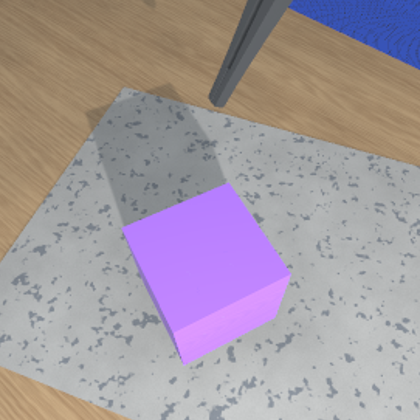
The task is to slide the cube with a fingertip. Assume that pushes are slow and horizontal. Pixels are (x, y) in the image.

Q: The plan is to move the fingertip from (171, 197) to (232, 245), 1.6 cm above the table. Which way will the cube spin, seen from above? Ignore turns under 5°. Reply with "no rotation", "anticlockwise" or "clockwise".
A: clockwise
